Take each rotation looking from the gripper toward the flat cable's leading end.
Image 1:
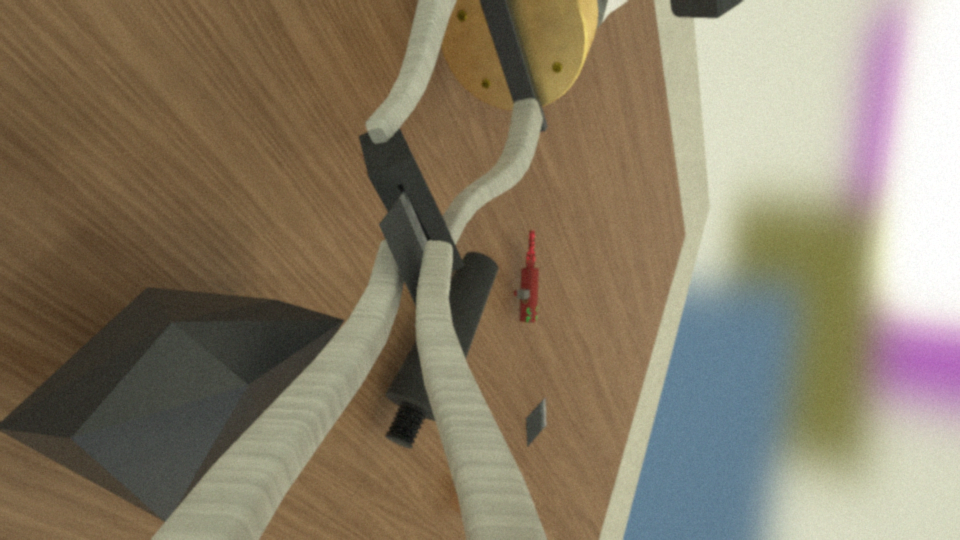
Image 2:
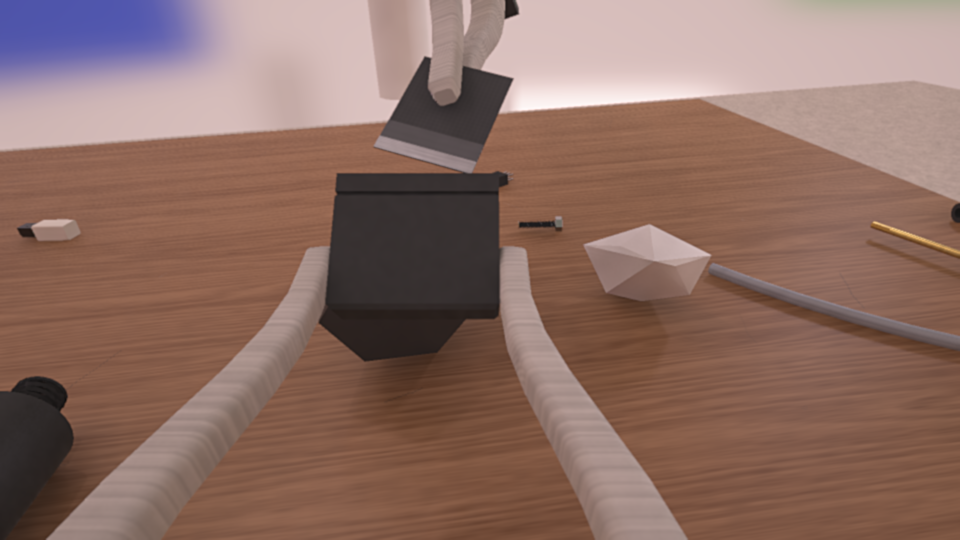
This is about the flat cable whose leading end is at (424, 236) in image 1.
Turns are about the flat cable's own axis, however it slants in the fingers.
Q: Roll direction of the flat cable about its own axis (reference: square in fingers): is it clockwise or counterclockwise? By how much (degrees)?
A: 23° counterclockwise

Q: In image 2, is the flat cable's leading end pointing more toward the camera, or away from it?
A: toward
